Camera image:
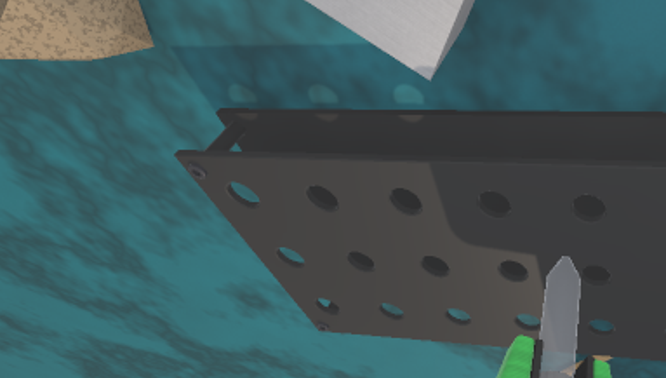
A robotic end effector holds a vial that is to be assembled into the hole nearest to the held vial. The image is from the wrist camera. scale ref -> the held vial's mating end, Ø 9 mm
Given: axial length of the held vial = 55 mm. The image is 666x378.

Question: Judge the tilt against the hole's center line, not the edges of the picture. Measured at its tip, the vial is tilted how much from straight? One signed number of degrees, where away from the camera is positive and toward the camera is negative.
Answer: +4°
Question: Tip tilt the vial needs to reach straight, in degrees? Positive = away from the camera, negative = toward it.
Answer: -4°
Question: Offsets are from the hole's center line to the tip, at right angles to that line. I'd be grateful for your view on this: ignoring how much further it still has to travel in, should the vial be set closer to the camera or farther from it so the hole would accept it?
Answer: farther
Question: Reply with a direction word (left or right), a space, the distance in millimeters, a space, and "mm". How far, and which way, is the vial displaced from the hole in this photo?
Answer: left 3 mm
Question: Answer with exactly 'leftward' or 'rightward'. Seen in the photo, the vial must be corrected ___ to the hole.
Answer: rightward
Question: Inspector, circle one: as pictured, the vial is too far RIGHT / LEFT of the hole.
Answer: Left
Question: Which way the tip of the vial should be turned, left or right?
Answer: It should be turned to the right.
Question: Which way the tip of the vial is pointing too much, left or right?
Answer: It points too much to the left.
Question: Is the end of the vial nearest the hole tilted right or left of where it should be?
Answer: left
